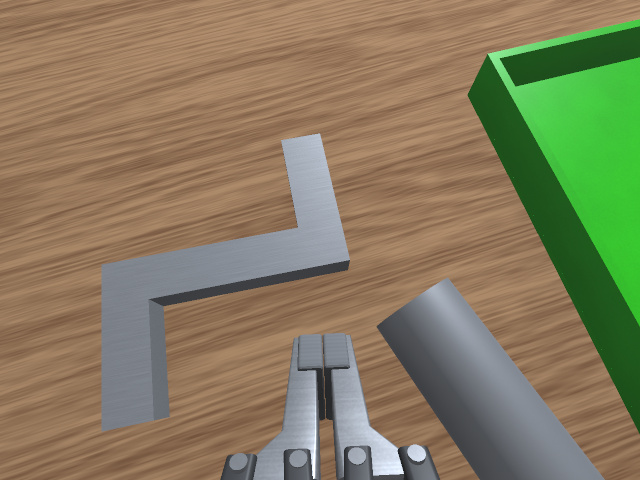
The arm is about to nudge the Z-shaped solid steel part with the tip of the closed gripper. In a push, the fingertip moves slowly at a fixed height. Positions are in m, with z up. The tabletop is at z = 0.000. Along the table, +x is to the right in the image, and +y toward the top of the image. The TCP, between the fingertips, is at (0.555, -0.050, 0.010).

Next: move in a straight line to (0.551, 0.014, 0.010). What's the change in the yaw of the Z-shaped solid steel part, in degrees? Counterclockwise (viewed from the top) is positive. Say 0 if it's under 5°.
28

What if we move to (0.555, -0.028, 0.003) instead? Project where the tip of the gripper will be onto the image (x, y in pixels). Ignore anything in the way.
(323, 305)

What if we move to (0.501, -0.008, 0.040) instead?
(168, 229)

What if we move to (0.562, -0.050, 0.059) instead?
(350, 349)

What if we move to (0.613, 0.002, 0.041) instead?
(489, 200)
